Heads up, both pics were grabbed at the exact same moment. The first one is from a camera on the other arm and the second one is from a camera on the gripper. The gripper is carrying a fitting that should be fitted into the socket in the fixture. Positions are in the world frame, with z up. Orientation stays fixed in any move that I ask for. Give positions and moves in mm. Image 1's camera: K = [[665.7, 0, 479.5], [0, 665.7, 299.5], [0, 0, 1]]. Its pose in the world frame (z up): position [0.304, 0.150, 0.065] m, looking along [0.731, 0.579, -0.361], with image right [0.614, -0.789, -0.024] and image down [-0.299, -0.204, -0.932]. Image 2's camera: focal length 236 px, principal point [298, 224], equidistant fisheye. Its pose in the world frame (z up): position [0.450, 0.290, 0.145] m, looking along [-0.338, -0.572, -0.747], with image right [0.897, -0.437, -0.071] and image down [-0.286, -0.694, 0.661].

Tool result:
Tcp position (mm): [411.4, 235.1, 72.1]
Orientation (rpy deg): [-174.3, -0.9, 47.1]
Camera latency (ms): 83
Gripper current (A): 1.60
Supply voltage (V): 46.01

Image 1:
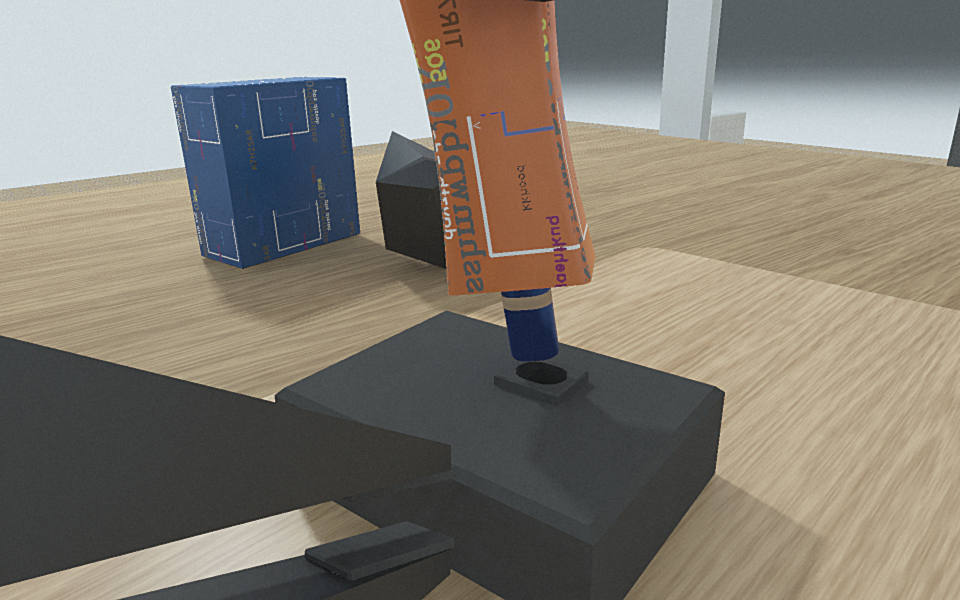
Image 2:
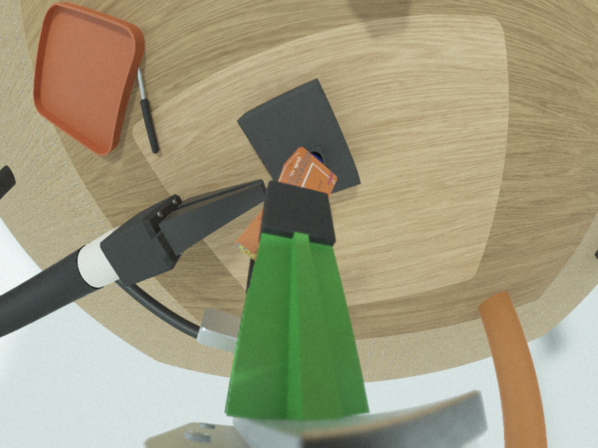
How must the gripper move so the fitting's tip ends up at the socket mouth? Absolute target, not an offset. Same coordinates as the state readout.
[411.5, 233.6, 67.5]
